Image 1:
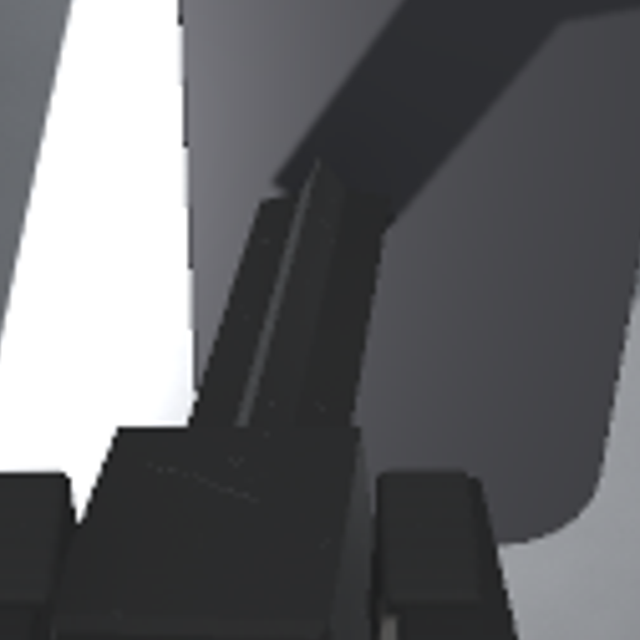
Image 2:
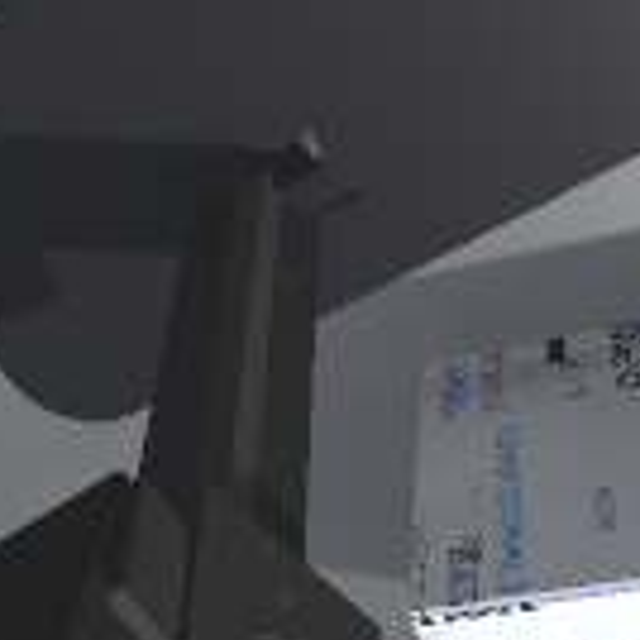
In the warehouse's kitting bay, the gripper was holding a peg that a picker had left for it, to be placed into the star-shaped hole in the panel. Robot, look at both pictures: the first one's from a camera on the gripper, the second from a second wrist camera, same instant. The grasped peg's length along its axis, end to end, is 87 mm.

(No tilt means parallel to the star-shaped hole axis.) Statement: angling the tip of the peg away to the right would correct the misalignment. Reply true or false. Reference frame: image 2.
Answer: true
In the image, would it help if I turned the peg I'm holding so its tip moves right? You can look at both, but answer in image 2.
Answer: Yes
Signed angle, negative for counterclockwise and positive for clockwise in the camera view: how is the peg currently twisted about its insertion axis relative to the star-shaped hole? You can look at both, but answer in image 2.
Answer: -7°
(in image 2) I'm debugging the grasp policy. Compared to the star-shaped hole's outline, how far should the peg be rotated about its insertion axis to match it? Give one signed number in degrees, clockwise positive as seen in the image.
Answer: 7°
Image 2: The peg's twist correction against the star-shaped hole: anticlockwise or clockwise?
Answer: The twist correction is clockwise.
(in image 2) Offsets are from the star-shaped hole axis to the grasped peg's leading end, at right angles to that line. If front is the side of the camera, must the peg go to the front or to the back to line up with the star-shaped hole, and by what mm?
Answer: To the front, 4.2 mm.
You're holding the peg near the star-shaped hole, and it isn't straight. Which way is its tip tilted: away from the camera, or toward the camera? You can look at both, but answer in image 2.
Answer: toward
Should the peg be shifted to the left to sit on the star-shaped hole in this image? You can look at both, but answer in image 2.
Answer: No
